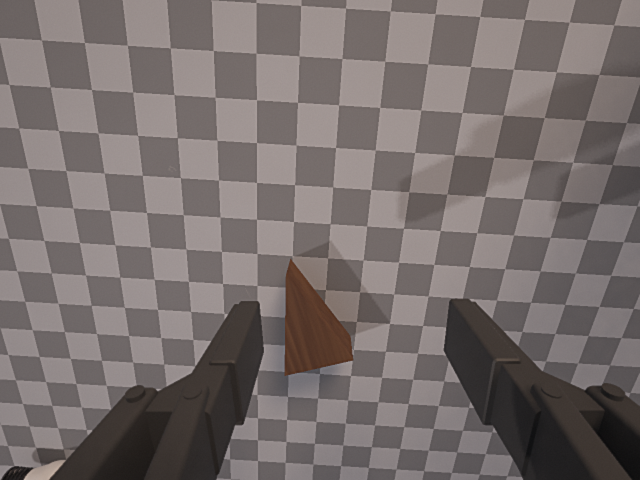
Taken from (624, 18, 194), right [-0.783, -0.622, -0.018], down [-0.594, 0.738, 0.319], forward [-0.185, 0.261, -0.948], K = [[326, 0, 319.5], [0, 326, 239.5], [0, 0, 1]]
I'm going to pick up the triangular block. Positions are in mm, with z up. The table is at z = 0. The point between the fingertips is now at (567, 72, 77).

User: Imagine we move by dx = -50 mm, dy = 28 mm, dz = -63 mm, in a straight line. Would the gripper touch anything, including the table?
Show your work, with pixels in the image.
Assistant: Path of the gripper's tip: (353, 326) to (376, 342)
Height above the table: 77 mm to 14 mm
After 69 mm, a finger hits the triangular block at (308, 323).
Answer: Yes.

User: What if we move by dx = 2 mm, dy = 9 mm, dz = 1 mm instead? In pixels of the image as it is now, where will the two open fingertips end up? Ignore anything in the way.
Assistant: (244, 341) and (426, 339)

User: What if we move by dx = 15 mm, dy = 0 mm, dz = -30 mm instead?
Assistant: (248, 276) and (402, 274)
